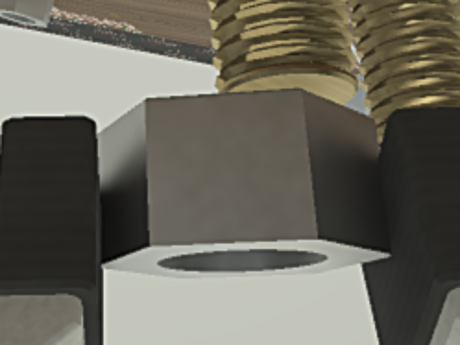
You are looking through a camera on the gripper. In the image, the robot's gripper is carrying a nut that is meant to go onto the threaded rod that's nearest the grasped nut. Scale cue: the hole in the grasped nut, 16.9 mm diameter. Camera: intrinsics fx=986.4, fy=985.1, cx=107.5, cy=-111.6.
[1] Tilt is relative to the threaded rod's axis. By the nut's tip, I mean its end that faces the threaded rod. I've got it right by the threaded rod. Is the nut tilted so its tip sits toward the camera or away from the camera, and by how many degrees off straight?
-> Tip toward the camera, 4°
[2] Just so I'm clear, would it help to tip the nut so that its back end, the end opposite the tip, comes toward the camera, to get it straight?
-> Yes
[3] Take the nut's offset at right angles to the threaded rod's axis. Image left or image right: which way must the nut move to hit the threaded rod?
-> Image right
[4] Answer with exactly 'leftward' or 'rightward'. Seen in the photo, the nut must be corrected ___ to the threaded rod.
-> rightward
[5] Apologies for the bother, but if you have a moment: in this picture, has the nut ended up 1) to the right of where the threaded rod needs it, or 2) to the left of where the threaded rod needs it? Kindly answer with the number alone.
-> 2
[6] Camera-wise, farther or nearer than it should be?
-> Nearer
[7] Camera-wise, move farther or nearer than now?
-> Farther
